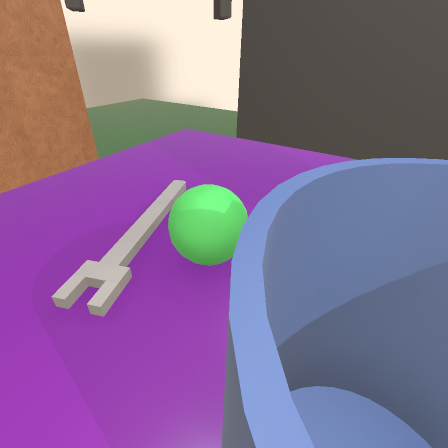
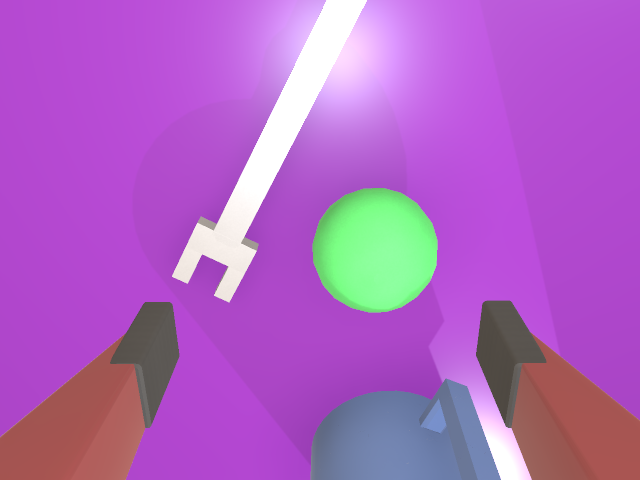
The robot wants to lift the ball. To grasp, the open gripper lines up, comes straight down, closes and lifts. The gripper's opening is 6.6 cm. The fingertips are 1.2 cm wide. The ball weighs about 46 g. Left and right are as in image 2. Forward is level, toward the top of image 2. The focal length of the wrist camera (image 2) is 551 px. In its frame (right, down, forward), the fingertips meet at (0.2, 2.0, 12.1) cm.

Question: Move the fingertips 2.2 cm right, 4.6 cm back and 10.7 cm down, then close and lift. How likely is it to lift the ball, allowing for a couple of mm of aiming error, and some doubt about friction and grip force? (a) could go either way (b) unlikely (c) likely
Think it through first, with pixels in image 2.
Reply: Open fingertips: (299, 282) and (453, 282)
Their height above the table: 3.0 cm
Way in: clear.
The fingers overlap it by 2.1 cm from their tips.
Width at the pads: 4.8 cm
Once gripped, the pads press on it about 20° from head-on.
Weight: about 46 g
Center of mass: (374, 250), 1.4 cm horizontally from the middle of where it's gripped
The pads can hold that.
Answer: c

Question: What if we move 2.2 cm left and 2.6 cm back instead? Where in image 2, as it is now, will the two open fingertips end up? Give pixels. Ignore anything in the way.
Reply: (94, 423) and (370, 423)

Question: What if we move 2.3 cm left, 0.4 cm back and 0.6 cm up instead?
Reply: (63, 360) and (373, 359)

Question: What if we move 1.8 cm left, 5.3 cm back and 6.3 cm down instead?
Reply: (186, 356) and (368, 355)

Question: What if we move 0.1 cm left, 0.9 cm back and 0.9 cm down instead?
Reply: (183, 340) and (459, 339)

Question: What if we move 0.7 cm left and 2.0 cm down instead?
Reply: (168, 286) and (431, 285)

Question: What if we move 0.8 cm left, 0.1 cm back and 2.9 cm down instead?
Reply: (175, 273) and (421, 272)
